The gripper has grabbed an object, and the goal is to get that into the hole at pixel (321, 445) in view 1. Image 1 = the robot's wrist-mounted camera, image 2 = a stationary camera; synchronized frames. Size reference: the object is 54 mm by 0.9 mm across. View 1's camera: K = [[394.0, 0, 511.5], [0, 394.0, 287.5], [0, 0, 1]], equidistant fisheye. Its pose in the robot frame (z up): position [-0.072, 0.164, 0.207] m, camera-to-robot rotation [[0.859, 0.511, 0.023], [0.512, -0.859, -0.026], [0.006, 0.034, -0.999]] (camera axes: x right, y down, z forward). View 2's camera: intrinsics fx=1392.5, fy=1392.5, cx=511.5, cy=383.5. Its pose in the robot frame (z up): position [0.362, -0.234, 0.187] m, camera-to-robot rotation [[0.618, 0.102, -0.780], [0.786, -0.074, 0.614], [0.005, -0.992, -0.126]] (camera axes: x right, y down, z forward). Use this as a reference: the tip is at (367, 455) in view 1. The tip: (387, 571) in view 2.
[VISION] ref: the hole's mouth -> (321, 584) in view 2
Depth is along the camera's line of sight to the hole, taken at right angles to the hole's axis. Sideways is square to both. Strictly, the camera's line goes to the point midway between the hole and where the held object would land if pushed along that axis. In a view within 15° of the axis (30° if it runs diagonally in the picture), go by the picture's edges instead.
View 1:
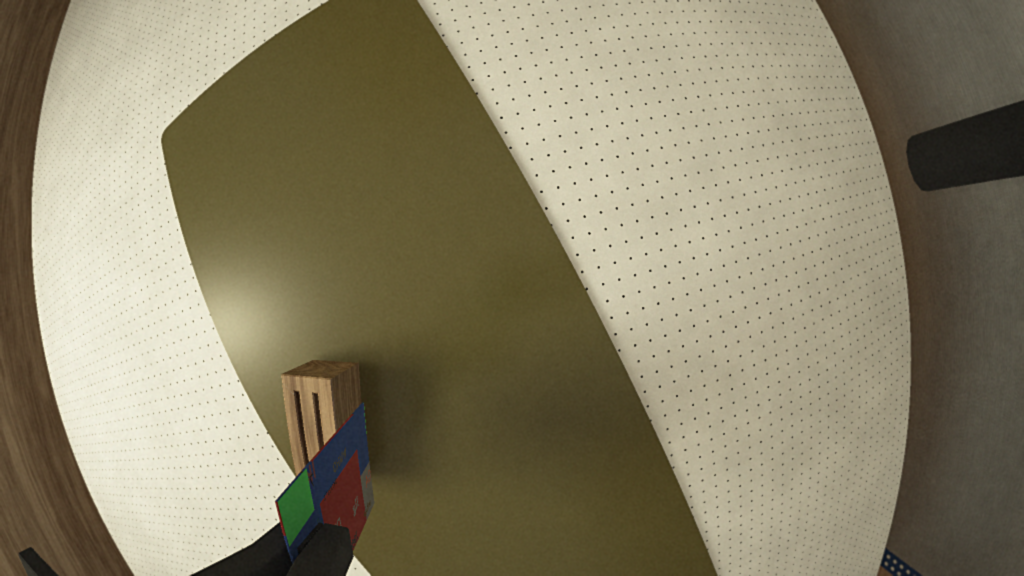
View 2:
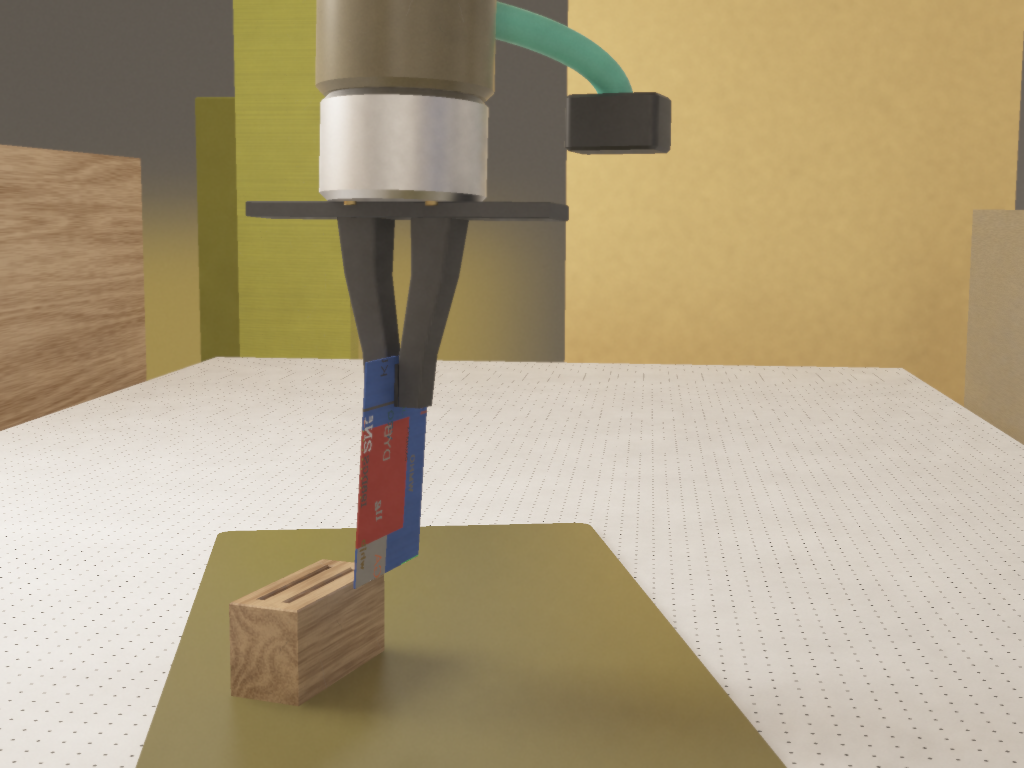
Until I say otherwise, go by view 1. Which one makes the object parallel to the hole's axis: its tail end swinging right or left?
Left

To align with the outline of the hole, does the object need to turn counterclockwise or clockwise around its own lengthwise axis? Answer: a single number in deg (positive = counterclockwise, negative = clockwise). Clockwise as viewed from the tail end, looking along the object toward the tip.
0.8

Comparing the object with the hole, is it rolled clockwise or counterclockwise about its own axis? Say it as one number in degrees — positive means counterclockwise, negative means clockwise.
-0.8

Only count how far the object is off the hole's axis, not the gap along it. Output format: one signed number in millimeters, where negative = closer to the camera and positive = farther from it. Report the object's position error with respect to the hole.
-20.6

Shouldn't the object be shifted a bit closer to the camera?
No
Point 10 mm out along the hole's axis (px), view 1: (313, 452)
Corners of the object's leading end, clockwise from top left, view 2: (355, 587), (414, 556), (416, 556), (357, 588)
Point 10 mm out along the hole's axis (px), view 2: (321, 559)
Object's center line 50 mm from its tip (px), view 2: (394, 447)
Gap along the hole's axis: 7.8 mm
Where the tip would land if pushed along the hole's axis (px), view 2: (387, 590)
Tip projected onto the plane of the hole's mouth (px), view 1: (373, 449)

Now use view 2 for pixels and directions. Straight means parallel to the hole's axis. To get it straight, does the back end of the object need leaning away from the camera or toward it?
Away from the camera

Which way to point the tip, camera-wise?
Toward the camera.
